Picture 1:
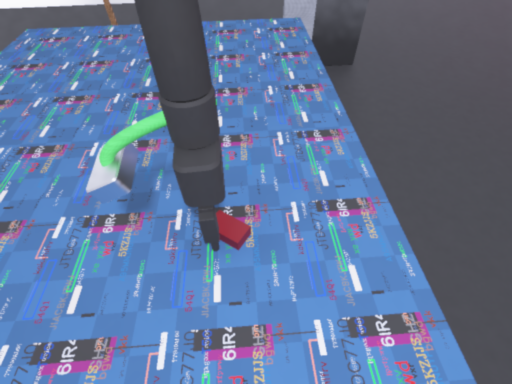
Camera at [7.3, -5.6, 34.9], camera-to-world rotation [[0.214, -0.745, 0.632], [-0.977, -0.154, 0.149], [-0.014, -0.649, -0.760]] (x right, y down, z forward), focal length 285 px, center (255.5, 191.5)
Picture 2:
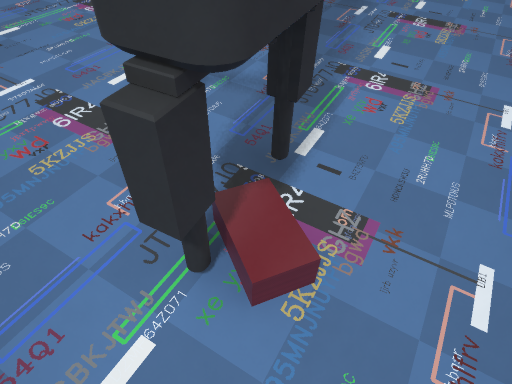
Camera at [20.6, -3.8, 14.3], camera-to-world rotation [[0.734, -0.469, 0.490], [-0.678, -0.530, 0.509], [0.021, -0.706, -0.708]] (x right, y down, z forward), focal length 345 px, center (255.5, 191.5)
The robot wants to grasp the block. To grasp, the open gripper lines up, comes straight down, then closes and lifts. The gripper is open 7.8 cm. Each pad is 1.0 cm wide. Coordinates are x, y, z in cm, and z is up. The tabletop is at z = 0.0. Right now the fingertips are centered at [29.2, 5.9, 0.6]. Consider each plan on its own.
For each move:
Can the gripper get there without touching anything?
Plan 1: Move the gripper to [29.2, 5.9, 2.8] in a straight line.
Yes.
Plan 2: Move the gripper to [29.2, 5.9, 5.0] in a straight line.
Yes.
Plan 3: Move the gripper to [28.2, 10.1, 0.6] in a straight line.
Yes.
